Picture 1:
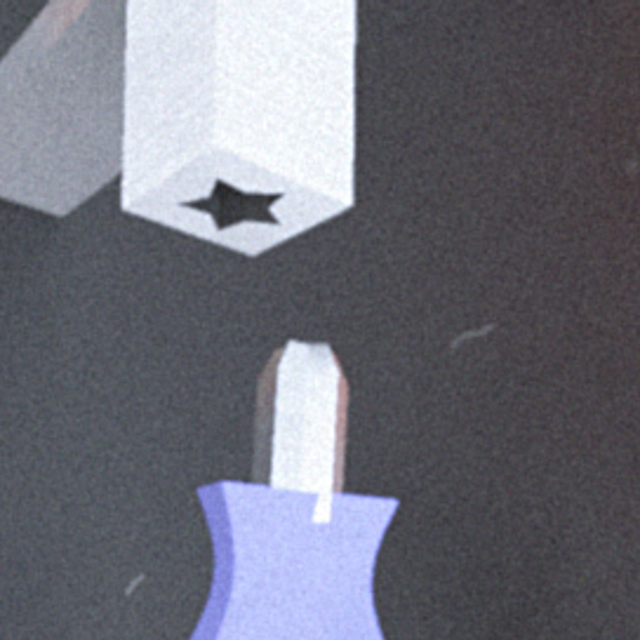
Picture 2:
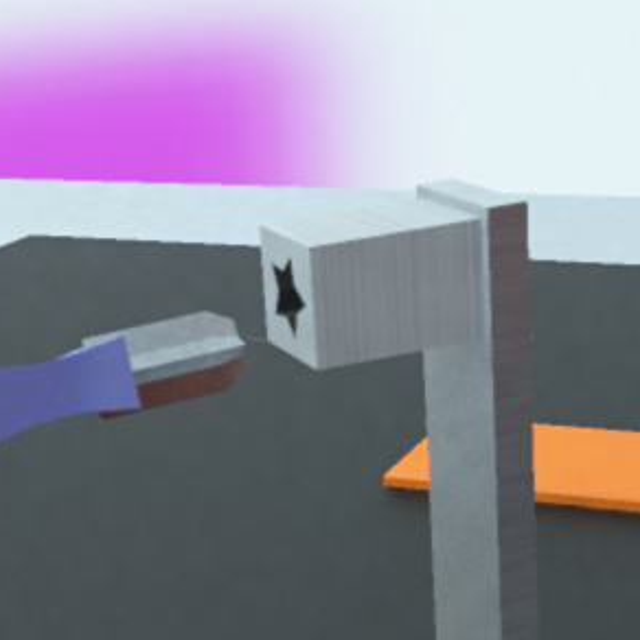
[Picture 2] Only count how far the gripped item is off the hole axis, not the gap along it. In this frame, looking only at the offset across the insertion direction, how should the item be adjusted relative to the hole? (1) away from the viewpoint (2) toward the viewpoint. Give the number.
1
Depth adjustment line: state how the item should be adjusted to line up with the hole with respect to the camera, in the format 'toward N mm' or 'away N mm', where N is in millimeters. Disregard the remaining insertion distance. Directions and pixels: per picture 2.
away 10 mm
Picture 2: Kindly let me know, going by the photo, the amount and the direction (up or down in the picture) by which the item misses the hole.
Down, 5 mm
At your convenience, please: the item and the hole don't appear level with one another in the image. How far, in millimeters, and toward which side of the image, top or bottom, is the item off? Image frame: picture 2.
Toward the bottom, 5 mm
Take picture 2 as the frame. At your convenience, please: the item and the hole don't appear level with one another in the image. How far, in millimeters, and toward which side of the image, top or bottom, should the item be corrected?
Toward the top, 5 mm
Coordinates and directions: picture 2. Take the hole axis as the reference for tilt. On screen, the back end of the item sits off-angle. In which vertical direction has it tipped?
Down
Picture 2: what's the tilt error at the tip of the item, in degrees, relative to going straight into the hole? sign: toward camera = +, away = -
+2°
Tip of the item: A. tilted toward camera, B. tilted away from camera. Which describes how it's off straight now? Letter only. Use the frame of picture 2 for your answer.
A
